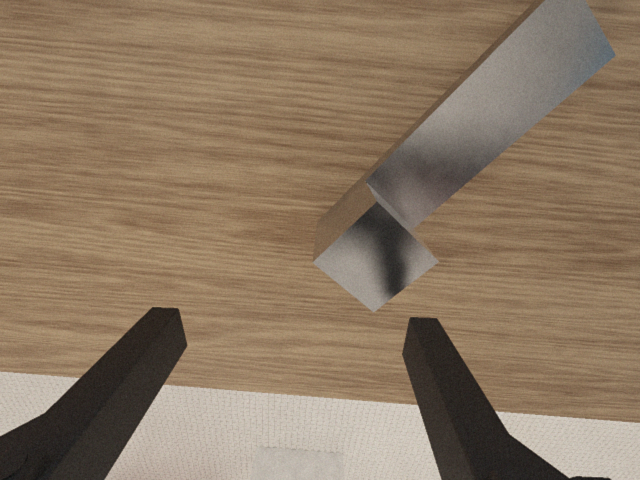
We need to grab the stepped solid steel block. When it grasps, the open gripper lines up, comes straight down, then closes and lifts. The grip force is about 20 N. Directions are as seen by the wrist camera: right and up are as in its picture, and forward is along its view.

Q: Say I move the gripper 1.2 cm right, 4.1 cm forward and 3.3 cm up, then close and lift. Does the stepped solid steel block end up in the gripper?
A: No.

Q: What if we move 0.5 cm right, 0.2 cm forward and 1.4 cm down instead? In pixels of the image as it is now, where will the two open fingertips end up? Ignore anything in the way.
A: [201, 367] and [419, 376]

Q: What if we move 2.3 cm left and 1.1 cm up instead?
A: [117, 296] and [339, 305]

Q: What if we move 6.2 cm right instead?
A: [363, 328] and [587, 336]
